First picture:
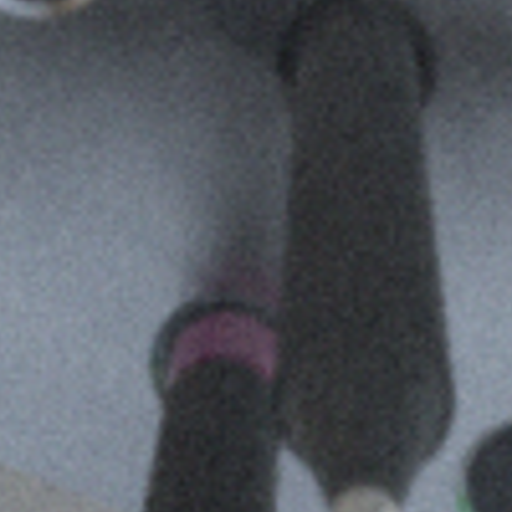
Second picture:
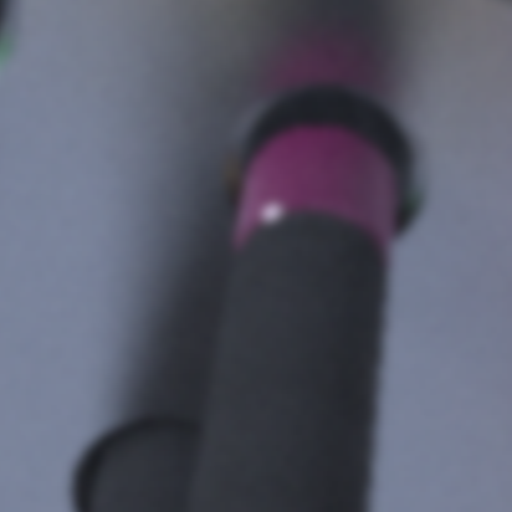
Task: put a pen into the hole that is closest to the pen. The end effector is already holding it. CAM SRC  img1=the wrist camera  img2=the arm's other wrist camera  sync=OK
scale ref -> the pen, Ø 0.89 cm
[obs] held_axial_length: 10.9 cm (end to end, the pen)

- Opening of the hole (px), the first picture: (226, 366)
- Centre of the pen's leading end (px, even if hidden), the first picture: (229, 362)
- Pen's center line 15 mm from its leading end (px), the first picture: (219, 437)
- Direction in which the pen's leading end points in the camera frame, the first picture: [0.05, -0.26, 0.97]
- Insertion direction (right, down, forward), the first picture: [0.05, -0.25, 0.97]
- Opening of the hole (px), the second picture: (326, 173)
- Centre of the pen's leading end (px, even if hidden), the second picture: (322, 185)
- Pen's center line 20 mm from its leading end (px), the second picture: (299, 362)
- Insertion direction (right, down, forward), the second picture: [0.08, -0.52, 0.85]
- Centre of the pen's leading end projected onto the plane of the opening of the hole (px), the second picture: (322, 181)
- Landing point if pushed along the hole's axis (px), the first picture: (229, 359)

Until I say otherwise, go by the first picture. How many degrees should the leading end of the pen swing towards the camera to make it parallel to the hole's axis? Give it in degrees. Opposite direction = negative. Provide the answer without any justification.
-1
